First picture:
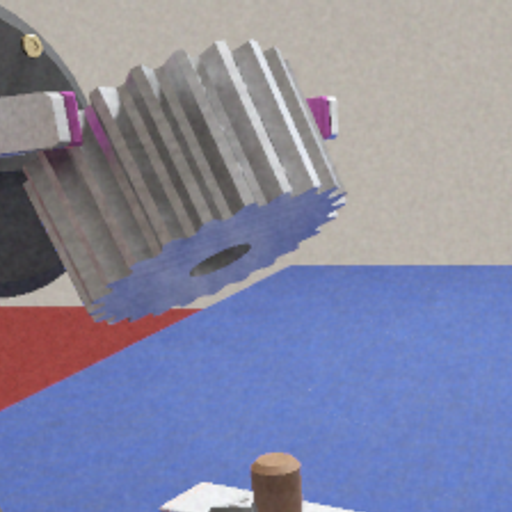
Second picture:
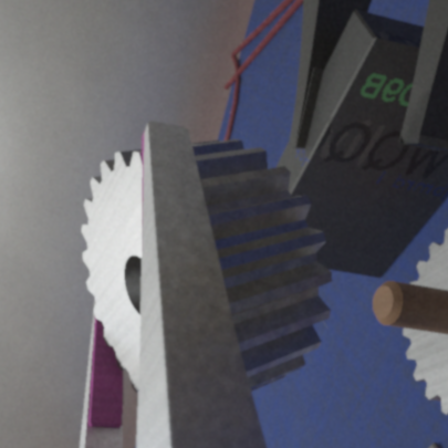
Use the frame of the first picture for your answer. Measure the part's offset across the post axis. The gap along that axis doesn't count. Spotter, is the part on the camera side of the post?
Yes

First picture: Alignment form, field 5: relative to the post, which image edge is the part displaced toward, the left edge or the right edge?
Left edge

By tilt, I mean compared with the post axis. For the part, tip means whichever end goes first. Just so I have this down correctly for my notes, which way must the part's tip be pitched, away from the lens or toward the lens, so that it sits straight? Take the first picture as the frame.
Away

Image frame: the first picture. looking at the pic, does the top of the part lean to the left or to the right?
left

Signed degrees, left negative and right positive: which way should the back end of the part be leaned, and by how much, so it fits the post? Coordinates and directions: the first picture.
+21°
